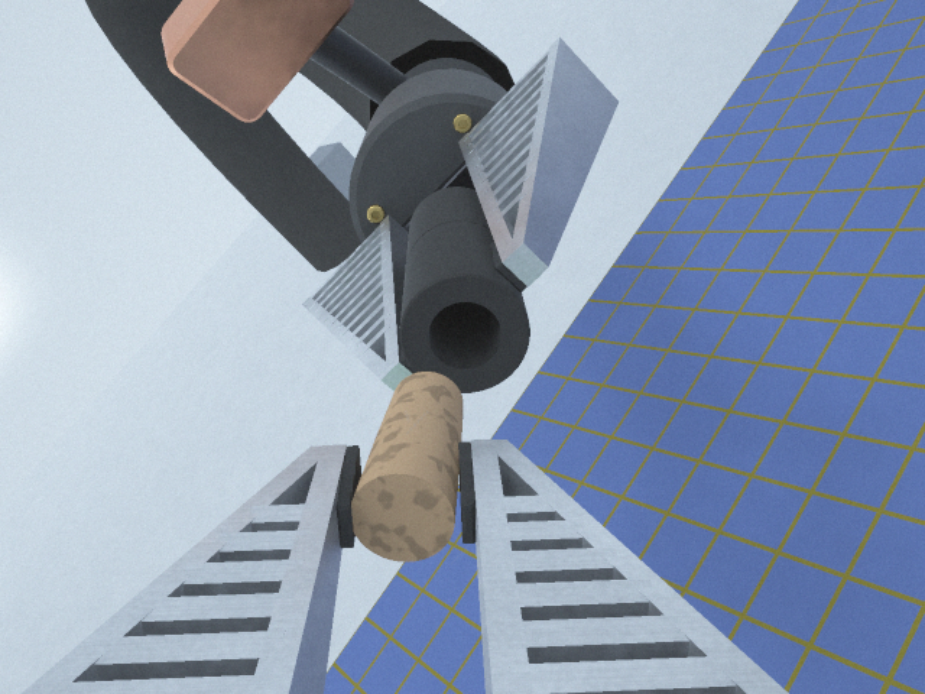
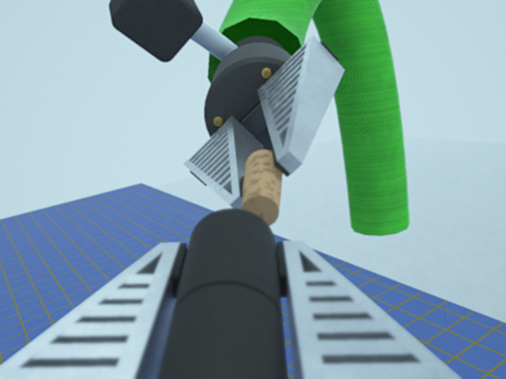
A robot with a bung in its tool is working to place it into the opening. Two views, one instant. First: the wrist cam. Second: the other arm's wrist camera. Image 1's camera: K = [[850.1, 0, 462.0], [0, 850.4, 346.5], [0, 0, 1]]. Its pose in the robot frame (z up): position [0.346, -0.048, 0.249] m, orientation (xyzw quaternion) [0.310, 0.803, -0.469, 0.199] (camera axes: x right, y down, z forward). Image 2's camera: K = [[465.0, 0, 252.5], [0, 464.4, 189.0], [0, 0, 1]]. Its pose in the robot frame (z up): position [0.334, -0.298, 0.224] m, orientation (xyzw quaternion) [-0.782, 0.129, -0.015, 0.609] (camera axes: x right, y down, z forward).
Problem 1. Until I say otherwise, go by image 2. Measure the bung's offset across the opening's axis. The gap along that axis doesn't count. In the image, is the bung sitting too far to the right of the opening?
Yes

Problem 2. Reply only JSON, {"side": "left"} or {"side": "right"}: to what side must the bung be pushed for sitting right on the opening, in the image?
{"side": "left"}

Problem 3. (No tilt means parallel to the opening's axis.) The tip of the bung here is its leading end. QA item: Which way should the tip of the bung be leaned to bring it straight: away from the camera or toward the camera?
The tip should be leaned 4.4° toward the camera.

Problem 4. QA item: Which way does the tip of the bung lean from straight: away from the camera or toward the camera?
The tip leans 4.4° away from the camera.

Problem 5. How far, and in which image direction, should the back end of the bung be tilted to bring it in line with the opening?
3.7° to the left

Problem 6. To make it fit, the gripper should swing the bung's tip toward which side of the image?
Right

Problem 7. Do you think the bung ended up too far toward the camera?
Yes

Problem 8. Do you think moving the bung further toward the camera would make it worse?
Yes
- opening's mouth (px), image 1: (465, 336)
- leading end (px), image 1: (428, 403)
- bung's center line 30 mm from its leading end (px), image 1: (403, 512)
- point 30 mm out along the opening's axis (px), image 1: (471, 419)
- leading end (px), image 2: (260, 212)
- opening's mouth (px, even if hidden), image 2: (232, 245)
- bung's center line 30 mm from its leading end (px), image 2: (264, 168)
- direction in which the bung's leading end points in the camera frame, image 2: [-0.06, 0.48, -0.88]
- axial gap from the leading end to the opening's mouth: 17 mm
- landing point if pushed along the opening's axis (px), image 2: (261, 240)
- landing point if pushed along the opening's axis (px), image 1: (428, 359)
